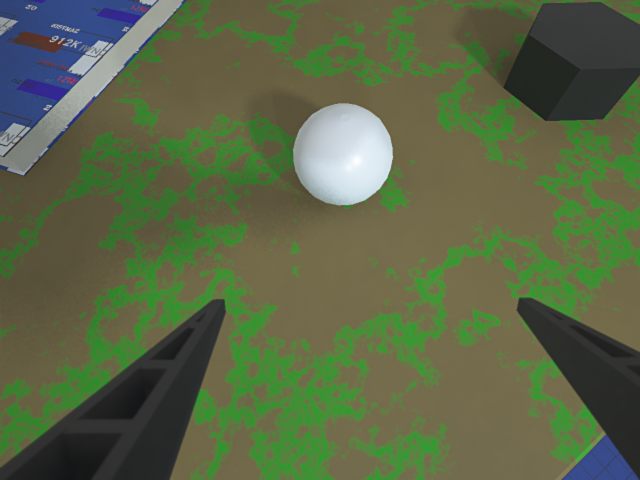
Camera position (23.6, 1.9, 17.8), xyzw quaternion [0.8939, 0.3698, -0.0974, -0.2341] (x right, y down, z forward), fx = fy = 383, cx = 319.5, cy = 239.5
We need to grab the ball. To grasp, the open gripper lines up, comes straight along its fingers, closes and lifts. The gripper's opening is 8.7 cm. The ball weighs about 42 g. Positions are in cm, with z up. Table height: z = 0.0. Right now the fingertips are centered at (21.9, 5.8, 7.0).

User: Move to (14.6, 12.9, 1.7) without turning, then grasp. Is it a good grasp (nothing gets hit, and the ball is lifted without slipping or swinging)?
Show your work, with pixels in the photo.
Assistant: Open fingertips: (267, 160) and (425, 159)
Their height above the table: 1.7 cm
Way in: clear.
The fingers overlap it by 3.5 cm from their tips.
Width at the pads: 5.0 cm
Once gripped, the pads press on it head-on.
Weight: about 42 g
Center of mass: (342, 155)
The pads can hold that.
Answer: Yes
